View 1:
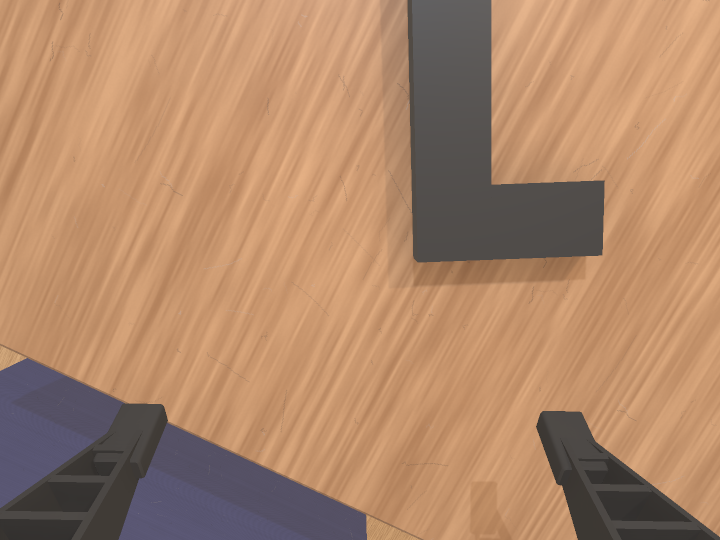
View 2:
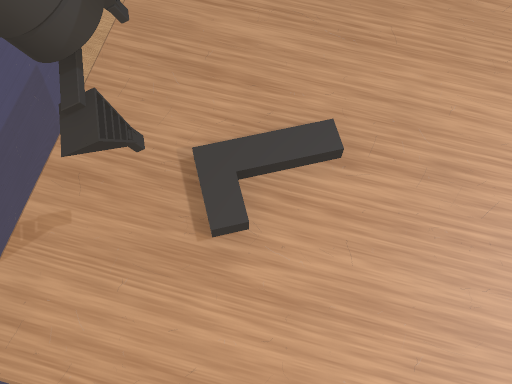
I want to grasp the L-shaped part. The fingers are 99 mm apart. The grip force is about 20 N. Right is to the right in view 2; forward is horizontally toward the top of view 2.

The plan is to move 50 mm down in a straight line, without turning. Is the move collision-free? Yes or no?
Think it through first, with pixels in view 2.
Path of the gripper's tip: (132, 76) to (143, 115)
Height above the table: 84 mm to 34 mm
Nothing is in the way.
Answer: Yes
